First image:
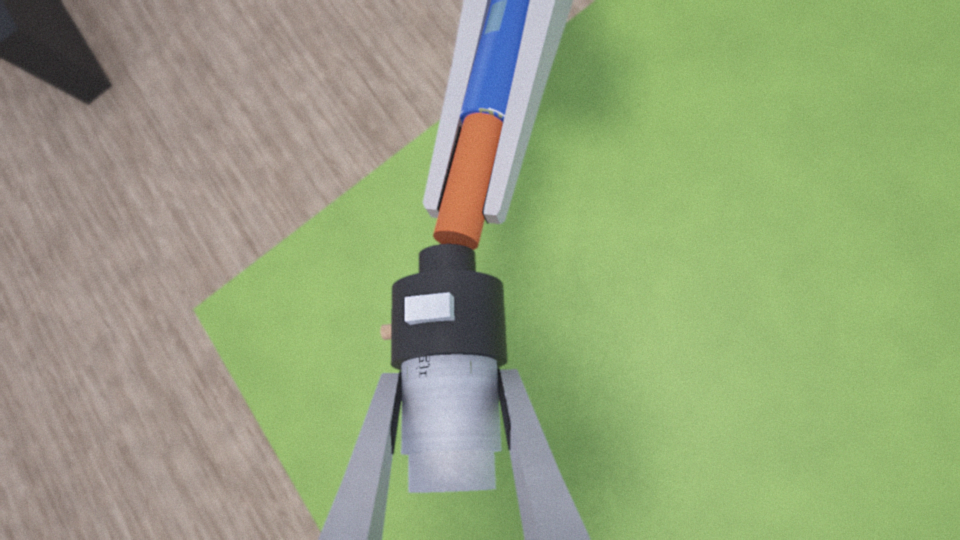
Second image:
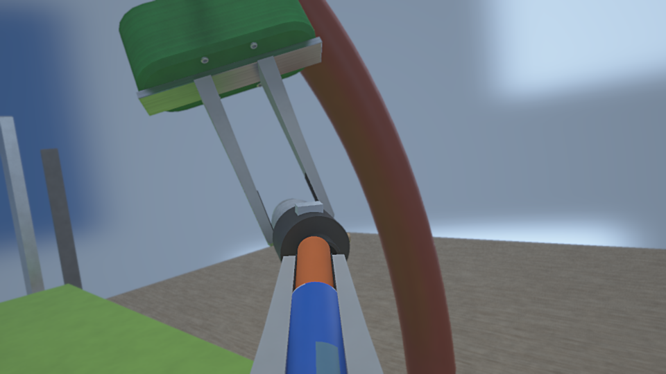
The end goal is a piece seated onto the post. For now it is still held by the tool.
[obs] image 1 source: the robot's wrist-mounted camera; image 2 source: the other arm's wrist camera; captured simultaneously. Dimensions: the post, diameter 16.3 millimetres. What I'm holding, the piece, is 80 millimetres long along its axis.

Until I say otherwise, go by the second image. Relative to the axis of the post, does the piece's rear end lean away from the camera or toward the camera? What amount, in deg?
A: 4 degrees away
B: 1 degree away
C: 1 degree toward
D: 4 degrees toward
A
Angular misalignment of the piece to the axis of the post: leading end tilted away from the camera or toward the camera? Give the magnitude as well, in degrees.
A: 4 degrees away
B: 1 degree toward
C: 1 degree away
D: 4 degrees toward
D
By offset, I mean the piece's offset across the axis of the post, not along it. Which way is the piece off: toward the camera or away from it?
Away from the camera, 6.2 mm.
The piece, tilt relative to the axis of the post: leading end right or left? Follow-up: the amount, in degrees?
Right, 14 degrees
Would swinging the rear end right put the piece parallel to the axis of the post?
Yes
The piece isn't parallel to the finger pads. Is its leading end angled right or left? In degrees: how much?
0 degrees
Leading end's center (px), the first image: (446, 253)
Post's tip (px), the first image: (455, 240)
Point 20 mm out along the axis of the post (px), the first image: (441, 294)
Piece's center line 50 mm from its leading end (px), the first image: (450, 394)
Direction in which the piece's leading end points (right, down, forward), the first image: [-0.04, -0.94, 0.33]
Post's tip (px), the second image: (313, 251)
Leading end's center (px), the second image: (322, 259)
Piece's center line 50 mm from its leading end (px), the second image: (300, 230)
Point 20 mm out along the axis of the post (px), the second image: (313, 235)
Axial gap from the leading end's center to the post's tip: 2.8 mm
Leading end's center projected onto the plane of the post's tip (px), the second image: (322, 261)
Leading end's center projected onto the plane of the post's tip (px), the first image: (448, 246)
